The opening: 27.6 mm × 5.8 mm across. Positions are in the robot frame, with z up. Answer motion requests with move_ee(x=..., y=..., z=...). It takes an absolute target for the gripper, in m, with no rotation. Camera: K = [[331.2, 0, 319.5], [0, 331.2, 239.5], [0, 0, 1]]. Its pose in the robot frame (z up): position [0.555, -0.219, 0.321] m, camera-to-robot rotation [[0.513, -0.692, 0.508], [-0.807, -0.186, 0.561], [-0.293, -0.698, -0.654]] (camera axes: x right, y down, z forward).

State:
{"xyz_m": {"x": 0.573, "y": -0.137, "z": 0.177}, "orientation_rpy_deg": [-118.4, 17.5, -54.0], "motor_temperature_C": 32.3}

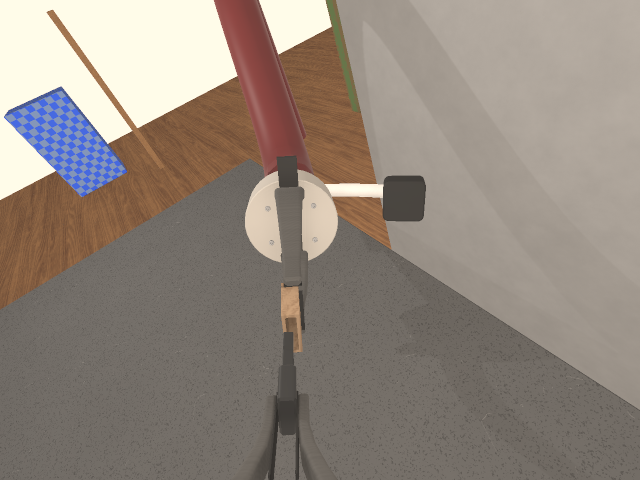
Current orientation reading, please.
[-118.4, 17.5, -54.0]
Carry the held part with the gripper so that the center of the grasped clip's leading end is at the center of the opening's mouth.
move_ee(x=0.581, y=-0.133, z=0.175)
